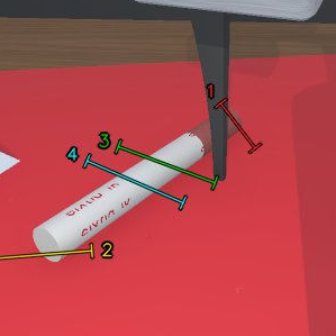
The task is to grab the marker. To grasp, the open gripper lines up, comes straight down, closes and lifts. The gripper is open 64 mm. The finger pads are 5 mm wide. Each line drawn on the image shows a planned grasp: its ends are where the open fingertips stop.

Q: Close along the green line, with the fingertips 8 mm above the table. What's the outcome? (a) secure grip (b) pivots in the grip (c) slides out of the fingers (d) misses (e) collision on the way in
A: a
